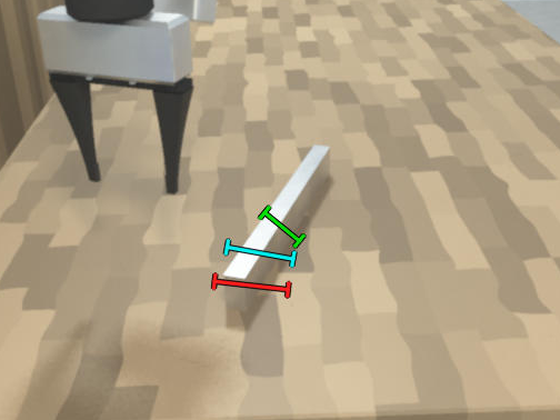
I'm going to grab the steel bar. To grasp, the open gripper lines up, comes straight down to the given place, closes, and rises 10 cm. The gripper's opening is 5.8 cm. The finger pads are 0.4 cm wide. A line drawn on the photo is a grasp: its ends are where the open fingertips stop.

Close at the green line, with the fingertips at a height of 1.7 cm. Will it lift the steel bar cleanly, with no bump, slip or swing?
No
